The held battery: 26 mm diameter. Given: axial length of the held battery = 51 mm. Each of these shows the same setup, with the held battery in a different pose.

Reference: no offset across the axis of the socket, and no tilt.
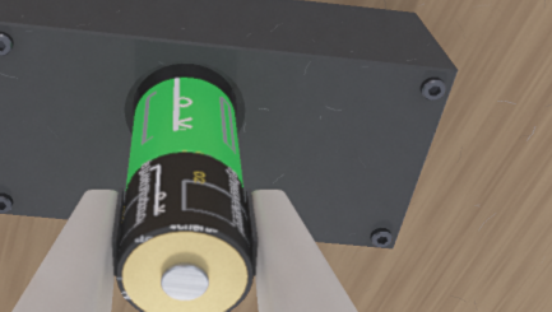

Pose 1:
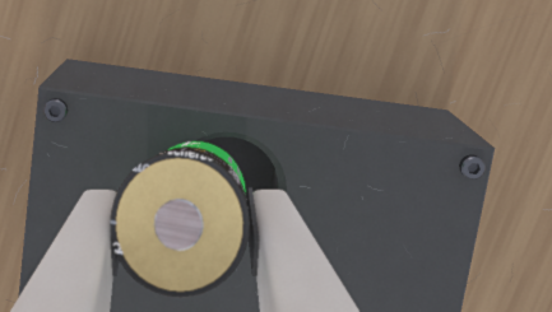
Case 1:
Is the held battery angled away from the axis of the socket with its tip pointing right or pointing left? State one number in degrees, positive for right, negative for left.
2
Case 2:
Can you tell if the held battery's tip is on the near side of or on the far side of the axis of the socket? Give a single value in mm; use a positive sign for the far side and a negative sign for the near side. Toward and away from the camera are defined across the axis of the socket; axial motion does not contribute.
-1
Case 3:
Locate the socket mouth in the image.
x=227, y=189
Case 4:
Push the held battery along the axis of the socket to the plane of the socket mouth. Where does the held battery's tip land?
x=196, y=185

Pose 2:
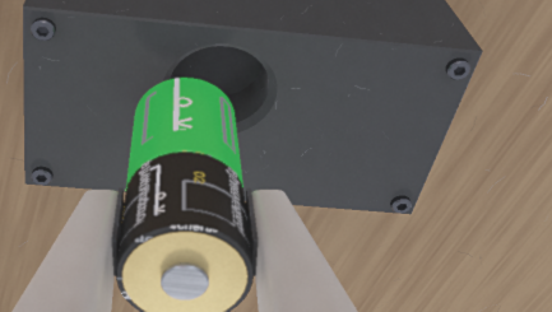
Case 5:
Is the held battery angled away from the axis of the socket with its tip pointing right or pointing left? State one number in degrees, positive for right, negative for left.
0
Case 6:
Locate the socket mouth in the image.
x=219, y=92
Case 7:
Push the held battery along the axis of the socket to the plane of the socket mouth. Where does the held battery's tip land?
x=184, y=92

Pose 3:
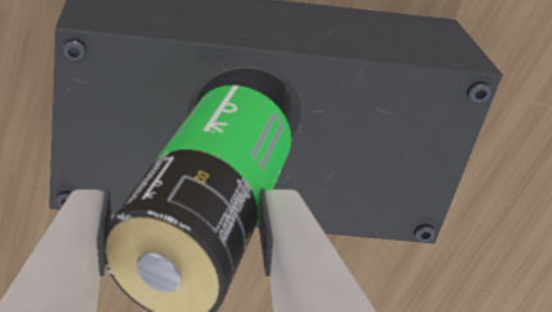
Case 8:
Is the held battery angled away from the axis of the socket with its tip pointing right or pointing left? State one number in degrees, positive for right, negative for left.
22
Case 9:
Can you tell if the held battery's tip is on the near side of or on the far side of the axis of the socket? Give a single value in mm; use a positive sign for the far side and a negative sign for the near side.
-5
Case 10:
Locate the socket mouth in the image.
x=244, y=114
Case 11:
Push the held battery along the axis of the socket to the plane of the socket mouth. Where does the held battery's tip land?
x=237, y=99

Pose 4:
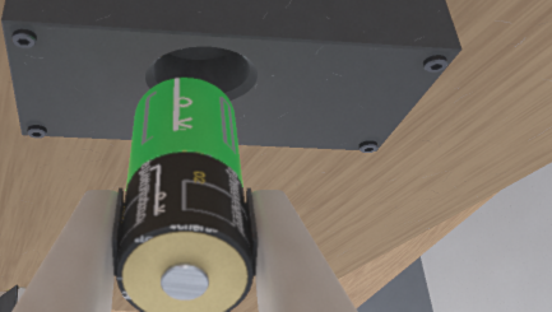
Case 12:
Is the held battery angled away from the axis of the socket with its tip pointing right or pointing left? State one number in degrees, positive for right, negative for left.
0
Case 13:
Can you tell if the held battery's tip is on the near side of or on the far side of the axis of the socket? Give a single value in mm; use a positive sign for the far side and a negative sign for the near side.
-6
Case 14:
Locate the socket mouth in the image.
x=201, y=78
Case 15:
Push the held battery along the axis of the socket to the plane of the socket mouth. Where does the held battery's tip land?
x=184, y=66

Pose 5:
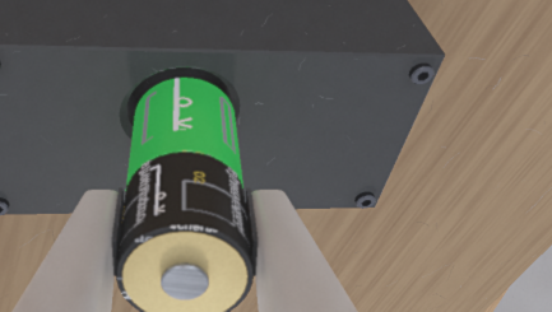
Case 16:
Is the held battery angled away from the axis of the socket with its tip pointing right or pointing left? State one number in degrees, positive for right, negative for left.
5
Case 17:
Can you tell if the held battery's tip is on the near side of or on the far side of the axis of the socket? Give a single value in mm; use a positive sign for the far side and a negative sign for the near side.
0
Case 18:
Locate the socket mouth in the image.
x=180, y=112
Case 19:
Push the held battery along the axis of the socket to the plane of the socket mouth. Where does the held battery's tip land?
x=183, y=112

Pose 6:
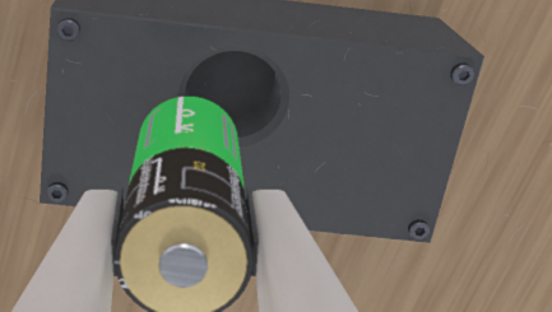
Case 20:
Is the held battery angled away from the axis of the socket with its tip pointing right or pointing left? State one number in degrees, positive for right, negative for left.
1
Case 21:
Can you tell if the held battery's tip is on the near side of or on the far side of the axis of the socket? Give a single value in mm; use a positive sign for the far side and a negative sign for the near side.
3
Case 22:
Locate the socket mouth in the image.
x=233, y=98
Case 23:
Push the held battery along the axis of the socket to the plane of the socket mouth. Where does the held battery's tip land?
x=188, y=112

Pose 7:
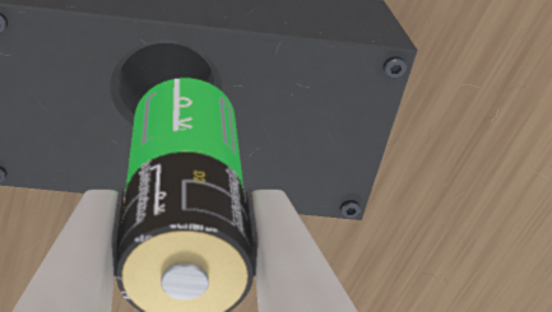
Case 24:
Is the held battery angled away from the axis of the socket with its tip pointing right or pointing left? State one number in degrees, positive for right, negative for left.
0
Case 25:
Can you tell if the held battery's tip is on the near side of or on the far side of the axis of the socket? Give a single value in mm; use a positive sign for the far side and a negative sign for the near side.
-2
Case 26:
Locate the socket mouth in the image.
x=166, y=89
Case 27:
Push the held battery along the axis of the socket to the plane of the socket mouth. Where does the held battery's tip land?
x=184, y=84
